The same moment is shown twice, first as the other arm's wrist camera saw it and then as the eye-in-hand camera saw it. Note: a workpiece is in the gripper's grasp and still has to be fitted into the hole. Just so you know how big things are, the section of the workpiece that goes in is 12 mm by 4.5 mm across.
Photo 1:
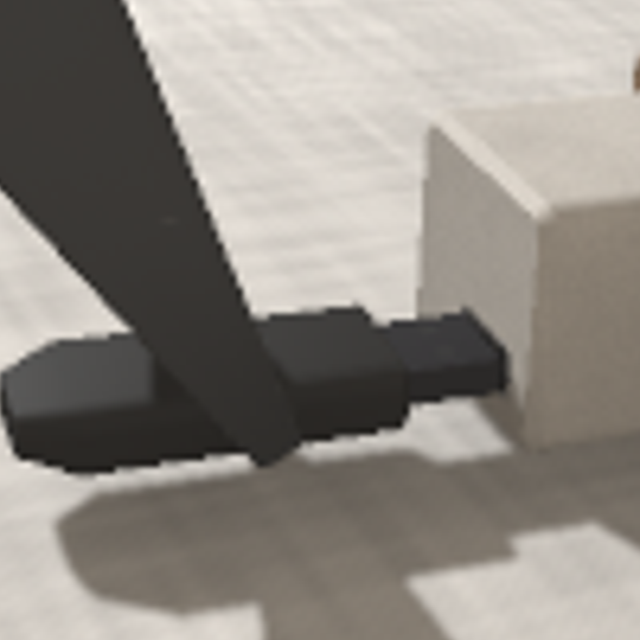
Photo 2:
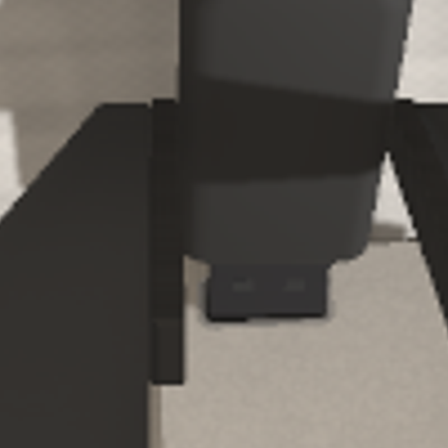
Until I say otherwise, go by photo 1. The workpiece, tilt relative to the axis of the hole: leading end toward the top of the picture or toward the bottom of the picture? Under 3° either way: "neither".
neither

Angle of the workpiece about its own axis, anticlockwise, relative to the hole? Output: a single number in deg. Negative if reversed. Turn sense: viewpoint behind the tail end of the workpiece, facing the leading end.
-1

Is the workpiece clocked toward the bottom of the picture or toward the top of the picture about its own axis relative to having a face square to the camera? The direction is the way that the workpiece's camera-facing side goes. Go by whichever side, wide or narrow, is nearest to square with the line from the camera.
down

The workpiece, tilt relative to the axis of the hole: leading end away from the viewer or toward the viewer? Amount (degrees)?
toward, 2°

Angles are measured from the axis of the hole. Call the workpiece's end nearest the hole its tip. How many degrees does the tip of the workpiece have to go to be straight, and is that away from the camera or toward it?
2°, away from the camera
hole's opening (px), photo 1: [485, 351]
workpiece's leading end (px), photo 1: [482, 352]
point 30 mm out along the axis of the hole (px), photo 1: [231, 388]
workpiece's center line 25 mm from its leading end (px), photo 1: [270, 380]
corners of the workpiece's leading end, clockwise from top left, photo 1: [465, 311], [503, 359], [501, 394], [462, 345]
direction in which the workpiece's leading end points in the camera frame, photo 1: [0.91, -0.09, 0.40]
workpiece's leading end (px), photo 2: [264, 297]
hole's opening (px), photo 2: [265, 299]
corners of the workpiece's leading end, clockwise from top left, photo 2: [206, 280], [320, 279], [323, 315], [207, 316]
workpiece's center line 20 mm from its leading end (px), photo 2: [277, 181]
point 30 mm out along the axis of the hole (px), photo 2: [273, 117]
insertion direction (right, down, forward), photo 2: [0.03, 0.67, 0.74]
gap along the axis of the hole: 0 mm
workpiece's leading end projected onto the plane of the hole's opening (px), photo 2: [264, 299]
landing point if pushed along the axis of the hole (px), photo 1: [485, 351]
